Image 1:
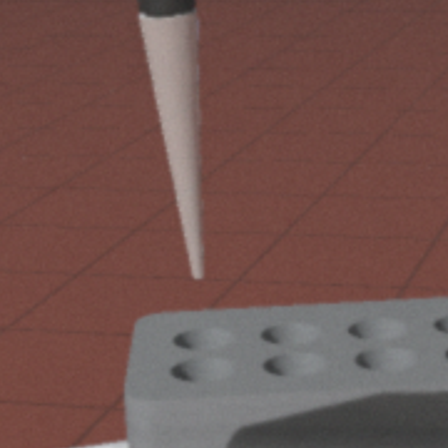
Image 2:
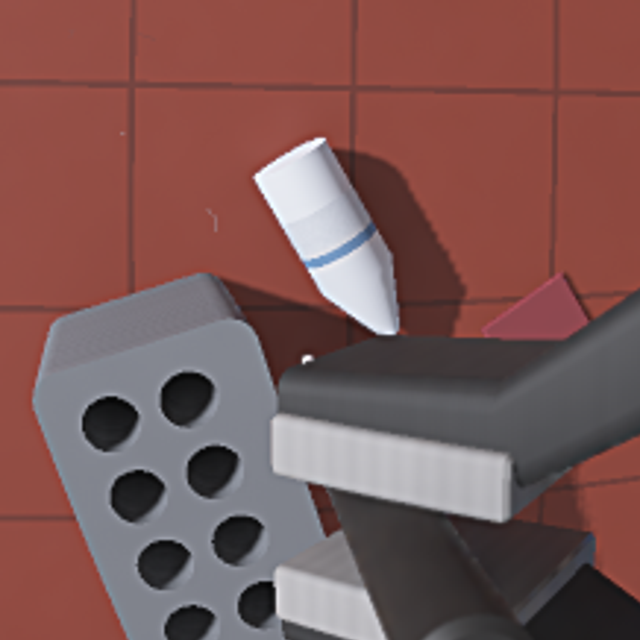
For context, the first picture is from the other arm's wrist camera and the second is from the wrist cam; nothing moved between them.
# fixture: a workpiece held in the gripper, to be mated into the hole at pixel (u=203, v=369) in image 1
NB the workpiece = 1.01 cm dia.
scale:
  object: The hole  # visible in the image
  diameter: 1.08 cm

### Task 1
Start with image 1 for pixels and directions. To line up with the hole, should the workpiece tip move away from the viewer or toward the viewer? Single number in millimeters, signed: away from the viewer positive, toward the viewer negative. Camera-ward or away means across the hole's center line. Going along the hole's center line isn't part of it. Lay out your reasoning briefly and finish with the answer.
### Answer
Image 1: tip at [198, 276], hole at [203, 369]
Image 2: tip at [308, 360], hole at [111, 424]
Let g be the gap along the axis, d the offset away from image 1's camera, and s the offset to the right in image 1
s ≈ 0.1 mm
In image 1 it looks 16.9 mm out along the axis: 0.94 g + 0.35 d = 16.9
In image 2 it looks 35.1 mm across the axis (right is positive): 0.94 d + 0.35 s = 35.1
Solving: g = 4.1 mm, d = 37.3 mm
=> -37.3
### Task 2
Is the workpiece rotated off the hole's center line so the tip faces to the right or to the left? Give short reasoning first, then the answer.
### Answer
Tip at [198, 276]
30 mm back along its center line: [180, 119]
If it were straight, that would be at [190, 116]
The difference has a component of 9.6 px to the left
At about 5.65 px/mm, that's 9.6 / 5.65 = 1.7 mm
Its back end leans asin(1.7 / 30) = 3° that way, so its tip points to the right
=> right
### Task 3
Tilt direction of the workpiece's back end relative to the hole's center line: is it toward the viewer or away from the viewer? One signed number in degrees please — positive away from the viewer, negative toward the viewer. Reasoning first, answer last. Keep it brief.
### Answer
Tip at [198, 276]
30 mm back along its center line: [180, 119]
If it were straight, that would be at [190, 116]
The difference has a component of 2.2 px toward the viewer
At about 1.12 px/mm, that's 2.2 / 1.12 = 2.0 mm
Its back end leans asin(2.0 / 30) = 4° that way, so its tip points away from the viewer
=> -4
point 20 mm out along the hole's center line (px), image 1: [196, 250]
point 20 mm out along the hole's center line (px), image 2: [112, 460]
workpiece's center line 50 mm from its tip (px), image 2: [347, 436]
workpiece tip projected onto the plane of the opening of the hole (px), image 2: [304, 355]
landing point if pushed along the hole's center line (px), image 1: [200, 298]
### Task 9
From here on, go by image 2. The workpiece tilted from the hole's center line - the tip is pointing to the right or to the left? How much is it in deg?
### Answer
right, 4 degrees
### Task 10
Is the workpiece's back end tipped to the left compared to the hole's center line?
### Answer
yes
